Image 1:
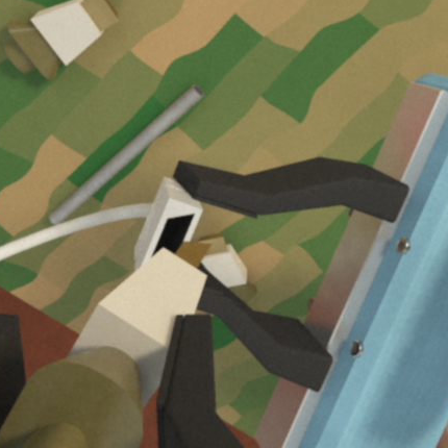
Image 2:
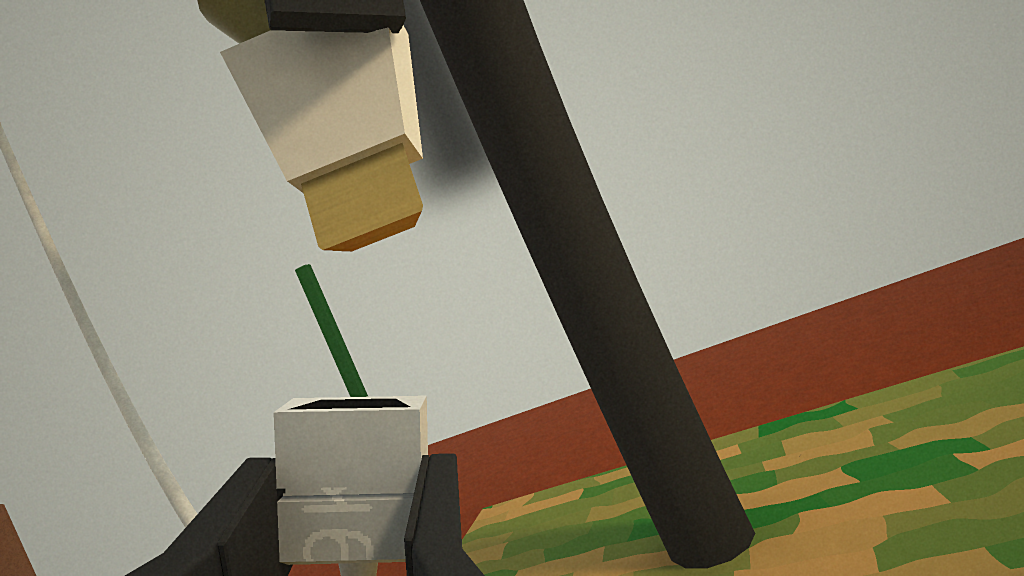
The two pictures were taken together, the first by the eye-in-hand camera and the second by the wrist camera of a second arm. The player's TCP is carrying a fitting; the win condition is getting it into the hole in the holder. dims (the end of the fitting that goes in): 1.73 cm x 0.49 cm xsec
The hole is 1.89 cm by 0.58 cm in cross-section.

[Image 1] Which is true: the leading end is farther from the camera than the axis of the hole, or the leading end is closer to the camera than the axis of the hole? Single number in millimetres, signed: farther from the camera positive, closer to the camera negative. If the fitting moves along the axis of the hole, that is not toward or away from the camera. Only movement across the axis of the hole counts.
-4.0
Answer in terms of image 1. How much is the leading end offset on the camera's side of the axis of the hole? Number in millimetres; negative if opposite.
4.0
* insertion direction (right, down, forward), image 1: [-0.22, -0.18, 0.96]
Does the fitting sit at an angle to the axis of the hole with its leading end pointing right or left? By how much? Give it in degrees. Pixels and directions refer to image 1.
right, 26°
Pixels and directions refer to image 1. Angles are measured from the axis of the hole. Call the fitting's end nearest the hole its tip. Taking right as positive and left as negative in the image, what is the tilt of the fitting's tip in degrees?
26°
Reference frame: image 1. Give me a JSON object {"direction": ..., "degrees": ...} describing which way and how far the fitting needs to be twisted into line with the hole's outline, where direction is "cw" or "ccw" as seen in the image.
{"direction": "ccw", "degrees": 7}
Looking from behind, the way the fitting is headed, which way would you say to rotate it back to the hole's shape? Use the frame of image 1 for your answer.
Counterclockwise.
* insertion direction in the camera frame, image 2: [0.01, 1.00, 0.06]
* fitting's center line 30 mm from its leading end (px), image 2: x=328, y=75
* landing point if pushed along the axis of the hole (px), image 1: x=173, y=227
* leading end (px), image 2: x=377, y=235
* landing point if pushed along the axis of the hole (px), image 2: x=382, y=401
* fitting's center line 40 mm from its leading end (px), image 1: x=87, y=410
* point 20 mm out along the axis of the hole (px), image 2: x=349, y=275
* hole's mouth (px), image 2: x=353, y=403
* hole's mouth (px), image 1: x=169, y=245
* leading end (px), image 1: x=182, y=267
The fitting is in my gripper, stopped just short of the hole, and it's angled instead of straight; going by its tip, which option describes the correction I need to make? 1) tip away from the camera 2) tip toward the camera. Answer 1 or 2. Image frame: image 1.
1
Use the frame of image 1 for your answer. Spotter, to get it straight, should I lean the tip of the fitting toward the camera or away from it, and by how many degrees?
Away from the camera, 5°
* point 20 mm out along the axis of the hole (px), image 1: x=175, y=276
